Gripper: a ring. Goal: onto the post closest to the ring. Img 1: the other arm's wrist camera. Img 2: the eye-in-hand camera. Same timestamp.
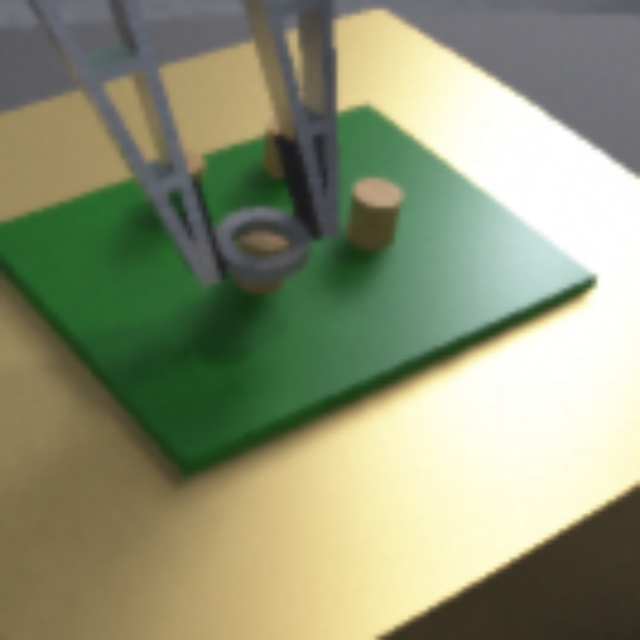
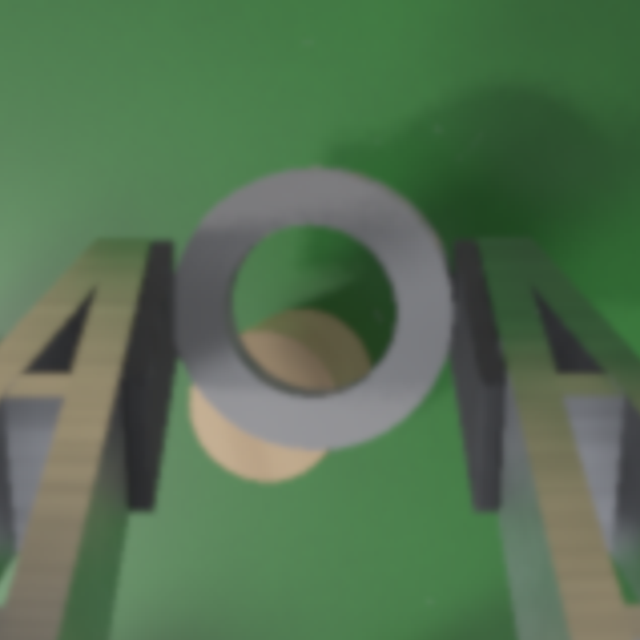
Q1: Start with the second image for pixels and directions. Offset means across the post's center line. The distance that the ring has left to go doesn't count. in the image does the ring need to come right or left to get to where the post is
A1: left

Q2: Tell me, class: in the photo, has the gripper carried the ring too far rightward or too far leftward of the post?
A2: It has carried it too far rightward.

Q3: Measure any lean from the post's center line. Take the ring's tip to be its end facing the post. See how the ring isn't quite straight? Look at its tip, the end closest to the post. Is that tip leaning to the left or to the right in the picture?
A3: Left

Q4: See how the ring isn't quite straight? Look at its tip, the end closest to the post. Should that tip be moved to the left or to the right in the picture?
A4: Right

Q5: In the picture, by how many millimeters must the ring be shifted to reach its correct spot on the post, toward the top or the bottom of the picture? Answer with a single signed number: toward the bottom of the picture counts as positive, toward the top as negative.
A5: +9.8 mm

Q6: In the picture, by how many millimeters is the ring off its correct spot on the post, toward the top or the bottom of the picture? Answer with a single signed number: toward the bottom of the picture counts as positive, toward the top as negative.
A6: -9.8 mm
